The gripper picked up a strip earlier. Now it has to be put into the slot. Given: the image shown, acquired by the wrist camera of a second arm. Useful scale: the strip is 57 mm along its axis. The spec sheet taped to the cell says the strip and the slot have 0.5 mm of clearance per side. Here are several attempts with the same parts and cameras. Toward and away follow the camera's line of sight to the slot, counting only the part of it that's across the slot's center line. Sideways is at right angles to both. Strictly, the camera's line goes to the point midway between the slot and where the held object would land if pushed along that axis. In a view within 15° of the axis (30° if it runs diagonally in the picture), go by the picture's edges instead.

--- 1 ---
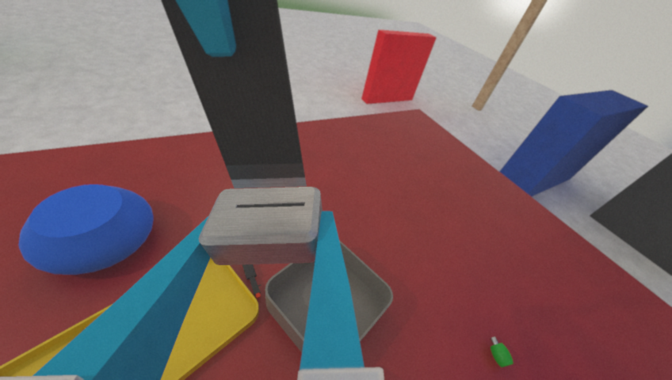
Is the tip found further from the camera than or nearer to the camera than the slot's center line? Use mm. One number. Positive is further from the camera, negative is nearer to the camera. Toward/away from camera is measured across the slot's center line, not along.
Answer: -2.7
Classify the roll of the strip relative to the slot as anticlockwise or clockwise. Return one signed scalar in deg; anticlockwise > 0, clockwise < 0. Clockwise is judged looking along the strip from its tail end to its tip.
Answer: 0.0
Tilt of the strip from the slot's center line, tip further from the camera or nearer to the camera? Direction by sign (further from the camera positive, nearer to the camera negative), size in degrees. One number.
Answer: -3.6

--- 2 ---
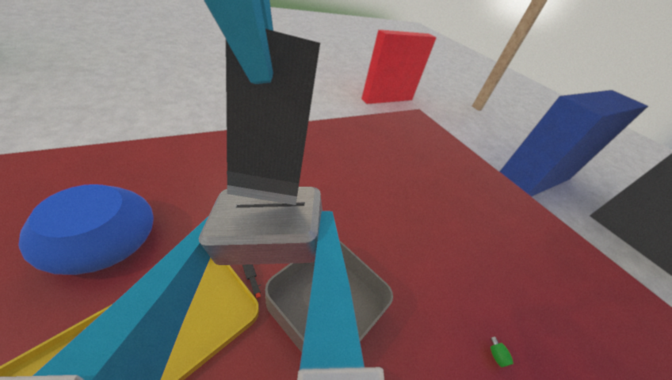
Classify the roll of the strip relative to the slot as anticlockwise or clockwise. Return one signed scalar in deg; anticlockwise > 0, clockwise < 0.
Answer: 0.0
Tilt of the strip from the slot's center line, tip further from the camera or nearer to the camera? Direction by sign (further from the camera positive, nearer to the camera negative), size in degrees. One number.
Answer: -6.3

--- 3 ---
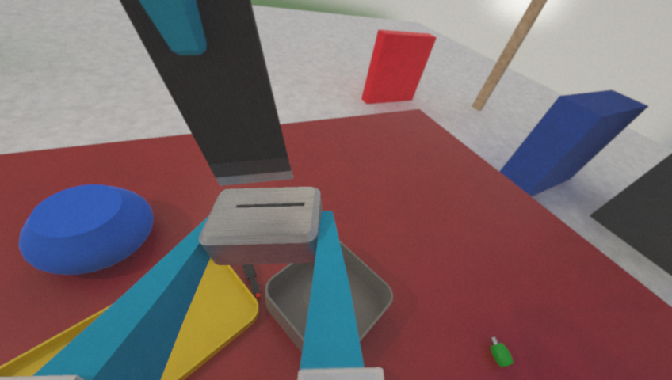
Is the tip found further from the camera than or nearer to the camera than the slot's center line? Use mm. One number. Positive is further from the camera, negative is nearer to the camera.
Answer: 0.0
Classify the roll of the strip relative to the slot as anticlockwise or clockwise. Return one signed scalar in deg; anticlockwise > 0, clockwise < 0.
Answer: 5.1
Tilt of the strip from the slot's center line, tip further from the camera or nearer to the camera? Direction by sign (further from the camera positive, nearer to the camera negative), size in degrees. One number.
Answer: 2.7

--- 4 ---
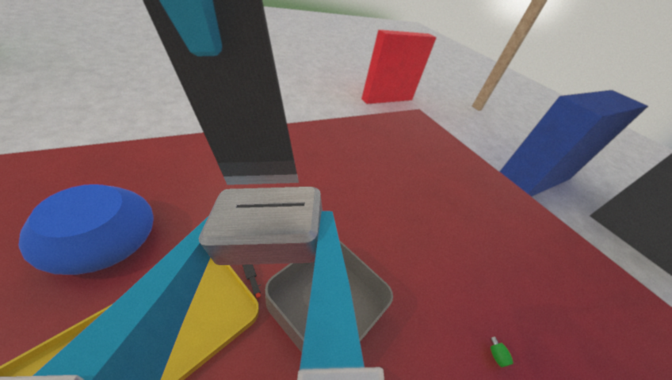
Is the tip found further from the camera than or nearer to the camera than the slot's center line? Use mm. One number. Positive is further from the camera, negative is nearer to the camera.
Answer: 0.0
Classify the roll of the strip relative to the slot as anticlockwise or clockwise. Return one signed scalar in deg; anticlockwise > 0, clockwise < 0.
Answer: 0.0
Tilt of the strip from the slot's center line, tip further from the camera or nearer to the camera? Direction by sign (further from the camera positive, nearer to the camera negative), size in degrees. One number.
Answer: 0.0

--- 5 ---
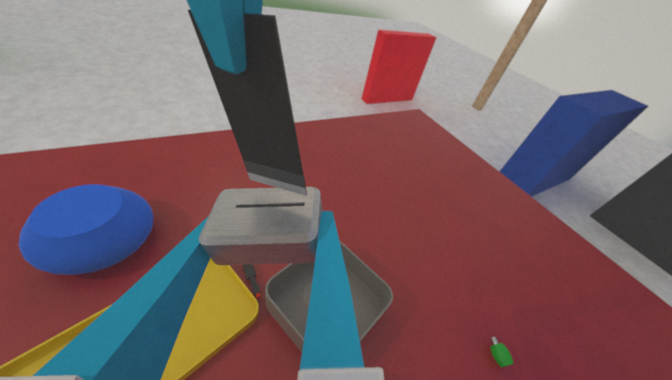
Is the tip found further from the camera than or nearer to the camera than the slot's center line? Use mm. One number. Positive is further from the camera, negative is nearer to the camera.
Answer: 2.2
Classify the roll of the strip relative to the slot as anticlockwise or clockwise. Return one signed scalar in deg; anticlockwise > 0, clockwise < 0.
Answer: -23.7
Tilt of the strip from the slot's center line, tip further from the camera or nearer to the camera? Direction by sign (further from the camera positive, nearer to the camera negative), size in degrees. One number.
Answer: 0.0

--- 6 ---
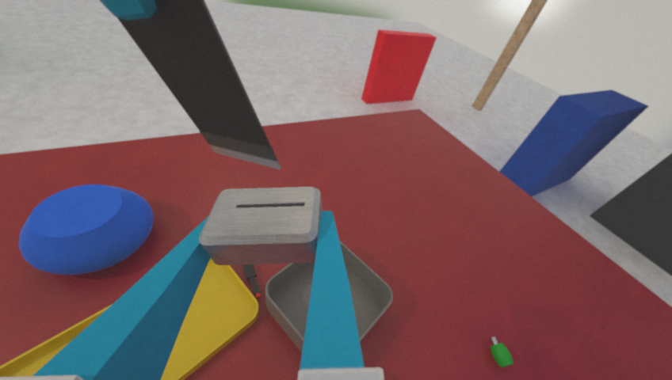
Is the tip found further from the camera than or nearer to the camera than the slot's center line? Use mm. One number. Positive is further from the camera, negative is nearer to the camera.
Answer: 0.0
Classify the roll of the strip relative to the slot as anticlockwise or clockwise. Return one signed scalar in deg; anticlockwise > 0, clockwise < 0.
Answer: -22.4
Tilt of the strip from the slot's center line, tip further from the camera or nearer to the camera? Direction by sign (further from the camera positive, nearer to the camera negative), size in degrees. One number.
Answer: 9.1

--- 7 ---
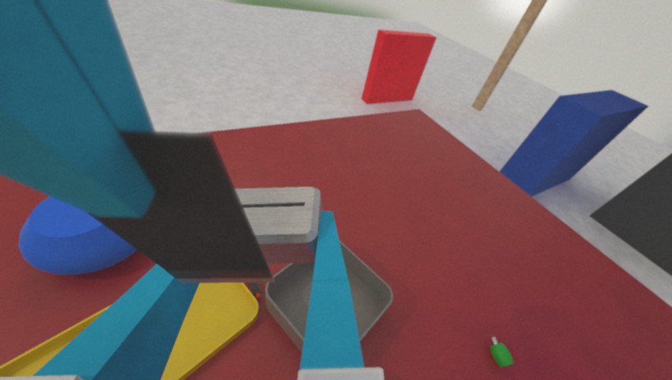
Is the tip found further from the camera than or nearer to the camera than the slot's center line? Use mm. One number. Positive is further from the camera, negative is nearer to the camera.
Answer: -27.1
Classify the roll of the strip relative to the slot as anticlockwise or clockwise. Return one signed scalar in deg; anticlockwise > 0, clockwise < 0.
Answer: 1.3
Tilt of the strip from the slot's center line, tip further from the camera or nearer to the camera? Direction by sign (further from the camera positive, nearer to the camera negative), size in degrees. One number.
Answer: 11.5

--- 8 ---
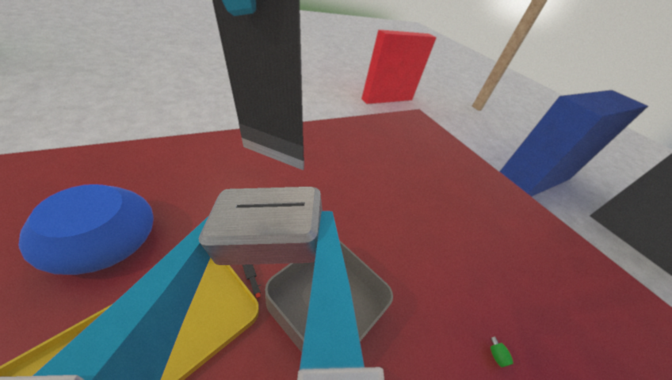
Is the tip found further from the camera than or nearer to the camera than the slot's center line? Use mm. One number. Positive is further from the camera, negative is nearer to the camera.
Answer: 4.1
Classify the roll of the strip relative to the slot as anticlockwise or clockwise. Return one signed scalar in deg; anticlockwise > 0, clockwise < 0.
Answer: -26.4
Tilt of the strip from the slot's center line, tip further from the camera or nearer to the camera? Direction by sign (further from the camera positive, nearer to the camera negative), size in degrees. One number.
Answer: 2.5
